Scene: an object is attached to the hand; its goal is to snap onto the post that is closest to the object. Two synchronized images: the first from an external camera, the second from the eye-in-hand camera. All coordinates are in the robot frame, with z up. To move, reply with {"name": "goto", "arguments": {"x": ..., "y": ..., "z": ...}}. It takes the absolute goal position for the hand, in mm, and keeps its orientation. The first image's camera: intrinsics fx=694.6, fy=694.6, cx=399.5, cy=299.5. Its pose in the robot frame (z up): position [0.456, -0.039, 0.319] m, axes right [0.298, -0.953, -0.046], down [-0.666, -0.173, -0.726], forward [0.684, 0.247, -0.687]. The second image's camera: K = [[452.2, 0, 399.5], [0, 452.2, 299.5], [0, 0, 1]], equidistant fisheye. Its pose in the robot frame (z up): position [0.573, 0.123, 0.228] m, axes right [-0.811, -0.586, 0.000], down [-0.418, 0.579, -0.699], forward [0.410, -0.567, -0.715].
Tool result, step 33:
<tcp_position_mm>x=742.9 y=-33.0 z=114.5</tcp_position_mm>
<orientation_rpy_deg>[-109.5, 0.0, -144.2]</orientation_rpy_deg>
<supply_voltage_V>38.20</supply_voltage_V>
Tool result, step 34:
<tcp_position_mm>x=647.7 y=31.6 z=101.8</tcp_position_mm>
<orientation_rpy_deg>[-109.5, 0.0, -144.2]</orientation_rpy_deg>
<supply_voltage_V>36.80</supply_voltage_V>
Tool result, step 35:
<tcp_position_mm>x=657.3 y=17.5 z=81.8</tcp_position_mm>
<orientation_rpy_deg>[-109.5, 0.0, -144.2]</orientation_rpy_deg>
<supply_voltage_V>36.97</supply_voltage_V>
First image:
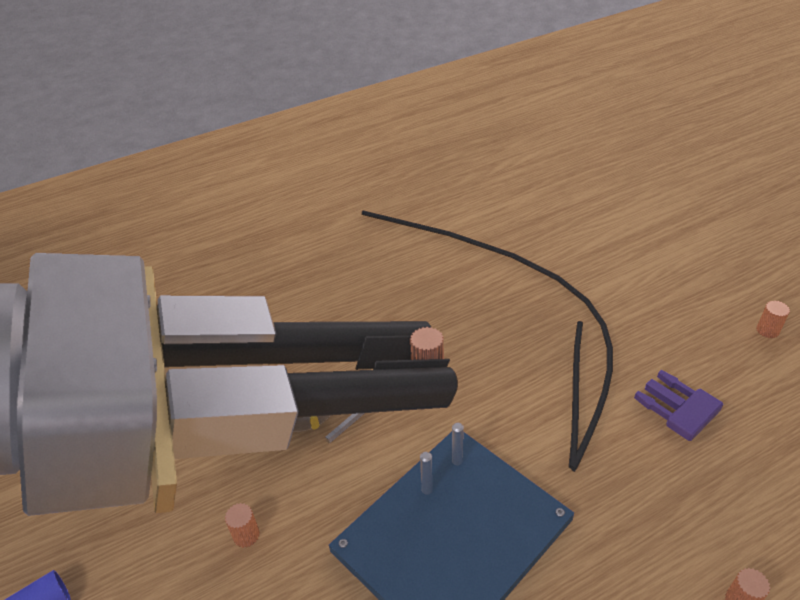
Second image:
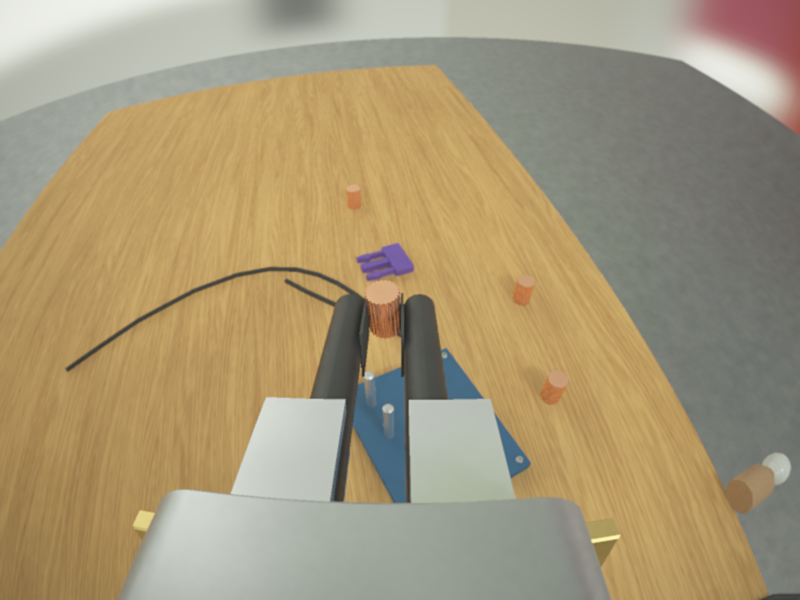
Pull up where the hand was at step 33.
x=742.9 y=-33.0 z=114.5

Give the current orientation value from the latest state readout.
[-109.5, 0.0, -144.2]
